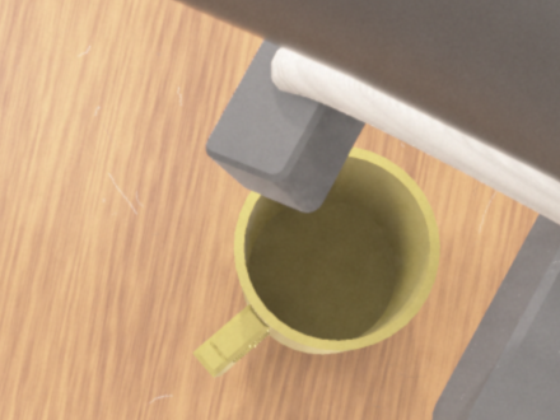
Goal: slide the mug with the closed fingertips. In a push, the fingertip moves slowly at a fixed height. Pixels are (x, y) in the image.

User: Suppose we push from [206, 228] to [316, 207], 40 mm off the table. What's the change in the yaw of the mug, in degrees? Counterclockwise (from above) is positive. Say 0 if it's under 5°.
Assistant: -35
